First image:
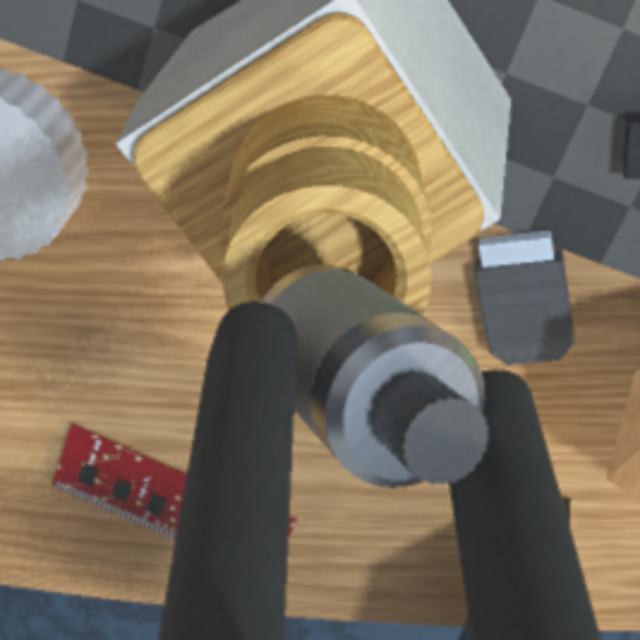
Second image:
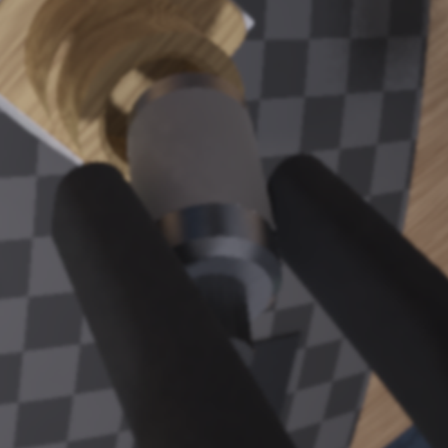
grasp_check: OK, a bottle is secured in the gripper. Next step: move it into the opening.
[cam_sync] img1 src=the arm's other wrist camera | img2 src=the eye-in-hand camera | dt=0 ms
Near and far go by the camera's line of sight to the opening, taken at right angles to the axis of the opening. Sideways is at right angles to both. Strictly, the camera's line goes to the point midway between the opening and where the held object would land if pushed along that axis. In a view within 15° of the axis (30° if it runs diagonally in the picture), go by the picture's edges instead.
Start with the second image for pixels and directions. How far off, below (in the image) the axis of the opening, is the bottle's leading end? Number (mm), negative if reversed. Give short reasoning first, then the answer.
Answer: Leading end at (187, 116), opening at (164, 118)
Gap along the axis ≈ 10.0 mm
Pushed straight in, it lands at (169, 98)
Its miss has a component of 17.7 px toward the top of the picture
Scale that way ≈ 4.75 px/mm
Offset = 17.7 / 4.75 = 3.7 mm
So: -3.7
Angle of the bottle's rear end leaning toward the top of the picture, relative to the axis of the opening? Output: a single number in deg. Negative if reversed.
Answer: -22
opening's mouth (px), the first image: (326, 283)
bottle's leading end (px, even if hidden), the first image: (316, 329)
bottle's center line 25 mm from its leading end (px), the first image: (363, 371)
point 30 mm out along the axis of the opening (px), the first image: (327, 367)
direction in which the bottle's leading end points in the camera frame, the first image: [-0.28, -0.12, 0.95]
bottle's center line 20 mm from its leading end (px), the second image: (196, 186)
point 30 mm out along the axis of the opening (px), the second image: (220, 182)
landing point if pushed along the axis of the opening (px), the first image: (316, 303)
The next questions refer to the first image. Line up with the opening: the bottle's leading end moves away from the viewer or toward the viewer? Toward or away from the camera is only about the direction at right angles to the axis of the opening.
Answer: toward
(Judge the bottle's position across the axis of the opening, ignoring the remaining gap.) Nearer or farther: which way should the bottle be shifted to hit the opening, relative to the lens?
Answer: Nearer
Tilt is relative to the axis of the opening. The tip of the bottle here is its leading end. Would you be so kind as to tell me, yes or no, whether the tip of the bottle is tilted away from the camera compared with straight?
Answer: Yes
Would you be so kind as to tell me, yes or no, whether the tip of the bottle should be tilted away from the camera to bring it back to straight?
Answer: No
